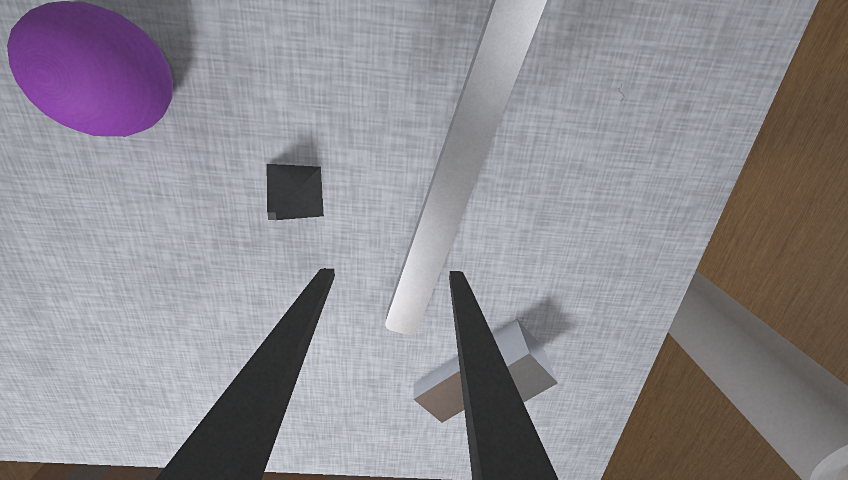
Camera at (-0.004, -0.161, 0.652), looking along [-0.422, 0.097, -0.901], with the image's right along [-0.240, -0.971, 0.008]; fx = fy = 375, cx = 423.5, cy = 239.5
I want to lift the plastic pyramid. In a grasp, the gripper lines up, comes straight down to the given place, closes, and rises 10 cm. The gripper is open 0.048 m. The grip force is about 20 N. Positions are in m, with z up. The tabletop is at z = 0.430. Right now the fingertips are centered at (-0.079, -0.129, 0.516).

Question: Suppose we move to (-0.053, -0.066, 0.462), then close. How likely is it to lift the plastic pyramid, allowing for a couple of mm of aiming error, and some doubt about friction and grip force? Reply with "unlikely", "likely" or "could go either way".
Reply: likely
